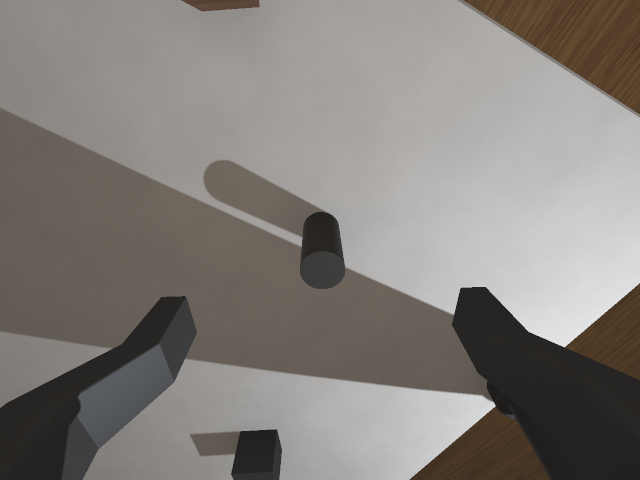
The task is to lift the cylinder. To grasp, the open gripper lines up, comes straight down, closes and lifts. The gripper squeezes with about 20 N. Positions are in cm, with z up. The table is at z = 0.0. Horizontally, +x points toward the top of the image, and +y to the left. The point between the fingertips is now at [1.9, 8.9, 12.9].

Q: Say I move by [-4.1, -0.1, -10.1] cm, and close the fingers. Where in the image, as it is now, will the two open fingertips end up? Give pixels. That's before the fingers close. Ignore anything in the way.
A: [257, 258] and [386, 254]

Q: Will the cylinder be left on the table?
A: No.

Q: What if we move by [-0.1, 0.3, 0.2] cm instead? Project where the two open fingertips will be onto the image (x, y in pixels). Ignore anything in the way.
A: [182, 323] and [449, 315]

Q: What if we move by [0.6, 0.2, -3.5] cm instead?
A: [212, 247] and [419, 241]

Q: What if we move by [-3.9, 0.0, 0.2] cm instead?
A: [210, 395] and [436, 388]

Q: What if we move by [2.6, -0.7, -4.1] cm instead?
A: [230, 198] and [445, 192]
